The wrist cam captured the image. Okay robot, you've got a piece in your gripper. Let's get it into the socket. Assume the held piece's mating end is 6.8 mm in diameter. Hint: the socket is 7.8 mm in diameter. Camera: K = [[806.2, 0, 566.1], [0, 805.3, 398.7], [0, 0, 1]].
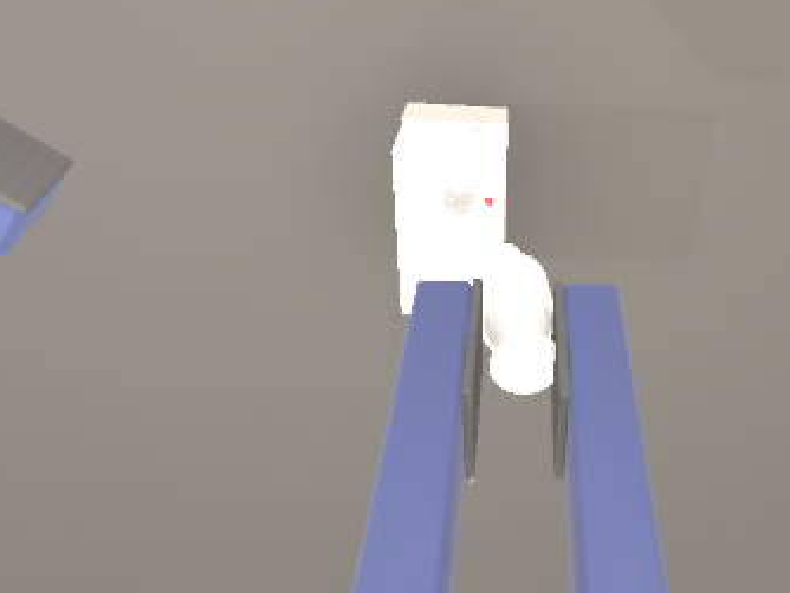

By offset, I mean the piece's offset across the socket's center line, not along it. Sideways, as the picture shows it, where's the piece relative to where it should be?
Too far right

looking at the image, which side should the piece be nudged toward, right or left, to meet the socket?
left

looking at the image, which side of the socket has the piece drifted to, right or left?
right

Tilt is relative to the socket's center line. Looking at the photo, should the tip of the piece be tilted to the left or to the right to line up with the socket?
To the right.

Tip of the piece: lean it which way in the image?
Right
